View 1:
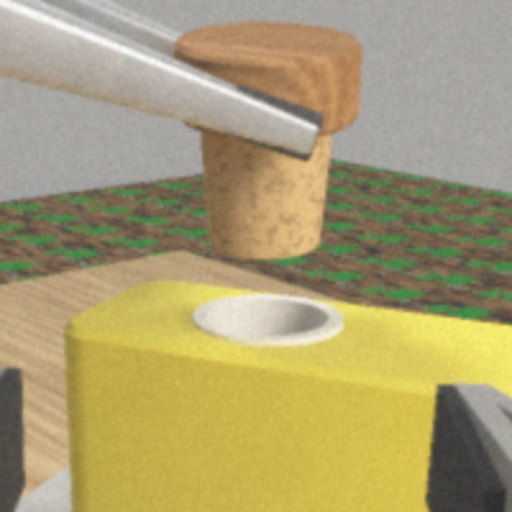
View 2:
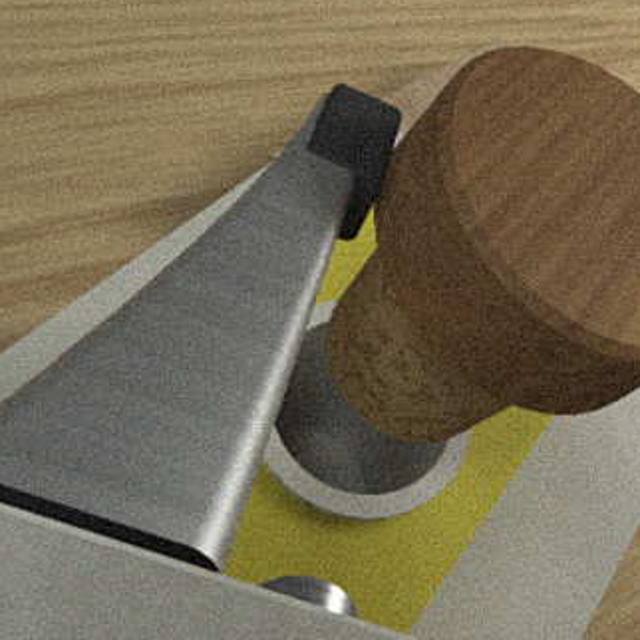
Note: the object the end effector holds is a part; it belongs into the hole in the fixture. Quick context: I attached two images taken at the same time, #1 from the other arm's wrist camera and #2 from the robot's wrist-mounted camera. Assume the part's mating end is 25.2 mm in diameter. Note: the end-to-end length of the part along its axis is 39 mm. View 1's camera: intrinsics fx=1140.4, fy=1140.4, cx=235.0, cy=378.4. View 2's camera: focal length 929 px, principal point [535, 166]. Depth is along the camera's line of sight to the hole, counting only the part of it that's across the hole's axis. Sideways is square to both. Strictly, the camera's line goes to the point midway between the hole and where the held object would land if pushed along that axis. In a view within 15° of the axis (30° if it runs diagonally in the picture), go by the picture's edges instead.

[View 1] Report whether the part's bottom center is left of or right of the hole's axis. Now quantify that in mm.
1.2 mm left
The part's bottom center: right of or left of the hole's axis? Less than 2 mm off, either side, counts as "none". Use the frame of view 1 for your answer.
none
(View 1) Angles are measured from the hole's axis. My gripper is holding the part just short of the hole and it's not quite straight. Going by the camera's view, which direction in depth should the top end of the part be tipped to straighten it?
Away from the camera
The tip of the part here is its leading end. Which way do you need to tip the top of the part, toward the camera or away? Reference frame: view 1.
away
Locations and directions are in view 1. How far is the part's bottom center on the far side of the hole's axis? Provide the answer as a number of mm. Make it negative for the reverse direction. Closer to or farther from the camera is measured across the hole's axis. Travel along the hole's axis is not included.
-0.9
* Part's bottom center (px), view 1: [263, 238]
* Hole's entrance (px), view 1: [268, 316]
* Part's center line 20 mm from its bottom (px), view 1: [265, 141]
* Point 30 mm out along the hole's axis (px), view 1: [271, 172]
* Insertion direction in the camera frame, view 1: [-0.01, 0.94, 0.35]
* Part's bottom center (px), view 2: [412, 353]
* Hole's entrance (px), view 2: [365, 401]
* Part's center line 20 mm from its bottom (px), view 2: [497, 279]
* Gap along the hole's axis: 16.8 mm
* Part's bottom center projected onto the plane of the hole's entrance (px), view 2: [369, 411]
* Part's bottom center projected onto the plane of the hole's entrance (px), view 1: [262, 317]
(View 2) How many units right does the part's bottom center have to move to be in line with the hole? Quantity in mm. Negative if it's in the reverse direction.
-1.2
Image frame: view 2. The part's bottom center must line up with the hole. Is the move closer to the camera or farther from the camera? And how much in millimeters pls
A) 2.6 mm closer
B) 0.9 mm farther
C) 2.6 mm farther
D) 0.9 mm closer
B
